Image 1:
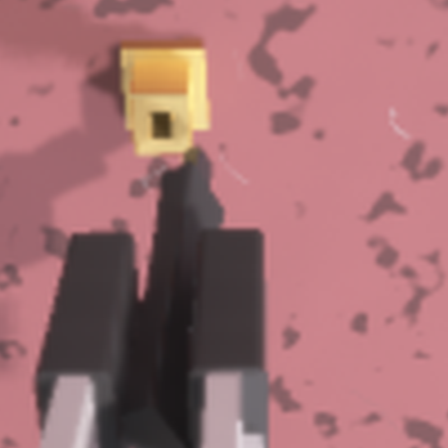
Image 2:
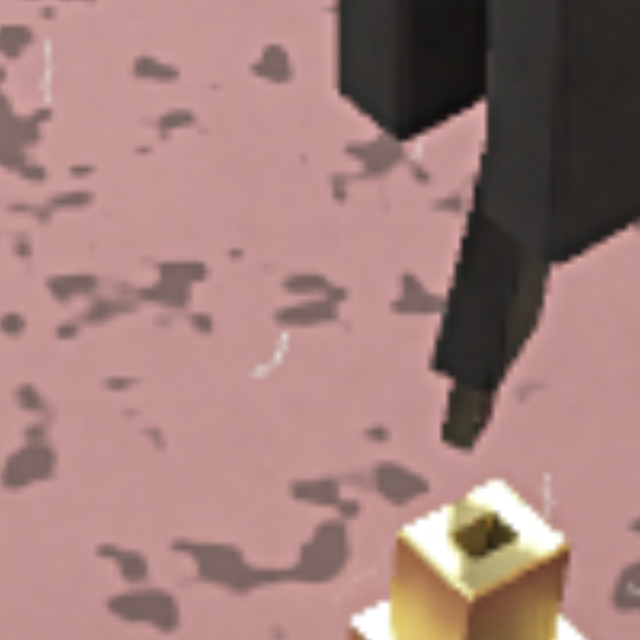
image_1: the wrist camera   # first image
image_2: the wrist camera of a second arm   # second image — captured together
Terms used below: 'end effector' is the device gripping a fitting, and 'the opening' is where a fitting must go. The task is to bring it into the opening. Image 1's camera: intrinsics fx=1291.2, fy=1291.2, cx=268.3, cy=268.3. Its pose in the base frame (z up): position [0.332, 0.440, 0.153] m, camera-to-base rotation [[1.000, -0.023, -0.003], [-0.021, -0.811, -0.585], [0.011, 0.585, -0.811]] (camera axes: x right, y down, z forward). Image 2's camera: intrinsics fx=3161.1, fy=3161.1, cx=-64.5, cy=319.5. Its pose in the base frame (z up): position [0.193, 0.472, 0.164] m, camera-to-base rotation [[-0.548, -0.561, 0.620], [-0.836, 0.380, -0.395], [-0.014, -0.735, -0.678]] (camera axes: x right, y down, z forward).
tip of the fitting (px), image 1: (199, 154)
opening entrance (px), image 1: (160, 126)
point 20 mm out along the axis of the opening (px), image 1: (152, 197)
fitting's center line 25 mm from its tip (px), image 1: (183, 254)
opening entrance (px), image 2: (484, 535)
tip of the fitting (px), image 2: (463, 436)
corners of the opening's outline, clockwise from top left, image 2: (447, 535), (494, 510), (522, 536), (475, 561)
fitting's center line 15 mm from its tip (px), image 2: (494, 300)
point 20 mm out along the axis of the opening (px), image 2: (512, 351)
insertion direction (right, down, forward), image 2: [0.01, 0.74, 0.68]
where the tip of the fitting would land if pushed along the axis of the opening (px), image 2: (457, 480)
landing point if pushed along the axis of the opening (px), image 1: (200, 137)

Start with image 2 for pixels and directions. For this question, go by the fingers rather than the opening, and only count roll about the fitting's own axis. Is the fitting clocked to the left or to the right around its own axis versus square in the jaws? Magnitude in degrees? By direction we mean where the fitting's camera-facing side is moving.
Hard to tell from this view: somewhere between 7° left and 31° right. A closer look or another angle would help.

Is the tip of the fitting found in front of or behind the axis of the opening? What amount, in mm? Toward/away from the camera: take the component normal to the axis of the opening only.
6 mm behind

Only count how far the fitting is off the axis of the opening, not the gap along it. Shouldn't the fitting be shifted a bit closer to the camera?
Yes

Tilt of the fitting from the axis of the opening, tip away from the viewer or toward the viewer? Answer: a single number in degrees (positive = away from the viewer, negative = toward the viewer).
1

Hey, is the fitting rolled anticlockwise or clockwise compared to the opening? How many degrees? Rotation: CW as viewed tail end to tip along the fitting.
Unclear from this view: probably between 11° anticlockwise and 49° anticlockwise. I'd look again from closer, or from another side.
